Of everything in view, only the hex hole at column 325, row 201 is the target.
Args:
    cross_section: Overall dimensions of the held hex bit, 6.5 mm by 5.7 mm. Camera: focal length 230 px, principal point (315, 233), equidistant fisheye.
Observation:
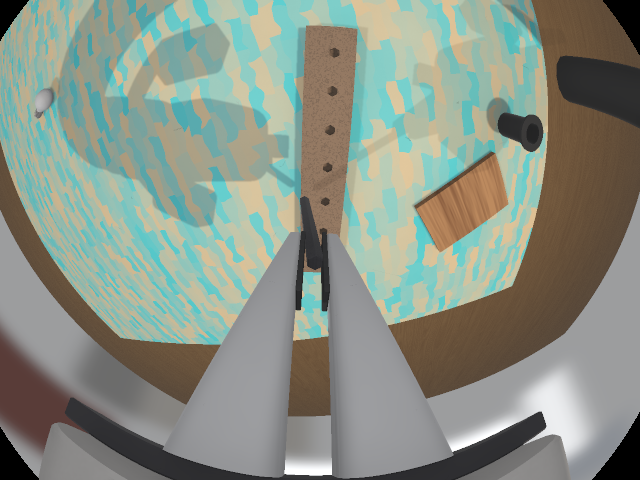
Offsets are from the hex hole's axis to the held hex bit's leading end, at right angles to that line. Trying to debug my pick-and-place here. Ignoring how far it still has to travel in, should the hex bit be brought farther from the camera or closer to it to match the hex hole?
Farther
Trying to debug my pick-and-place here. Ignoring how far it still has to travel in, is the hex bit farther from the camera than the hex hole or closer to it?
Closer
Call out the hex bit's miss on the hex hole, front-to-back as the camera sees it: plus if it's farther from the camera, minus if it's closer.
-6 mm
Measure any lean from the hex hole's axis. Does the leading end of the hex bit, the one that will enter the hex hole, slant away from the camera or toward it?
away
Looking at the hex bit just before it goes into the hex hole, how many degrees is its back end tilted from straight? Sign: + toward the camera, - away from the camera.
+9°
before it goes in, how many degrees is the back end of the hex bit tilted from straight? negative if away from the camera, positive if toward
+9°
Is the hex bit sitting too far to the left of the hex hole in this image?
Yes
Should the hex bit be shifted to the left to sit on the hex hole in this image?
No
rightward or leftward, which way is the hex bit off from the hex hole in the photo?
leftward
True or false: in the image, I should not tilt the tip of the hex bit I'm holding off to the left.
True
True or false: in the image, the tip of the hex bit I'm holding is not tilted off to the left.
False
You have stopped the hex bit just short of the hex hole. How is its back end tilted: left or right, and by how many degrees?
Right, 6°
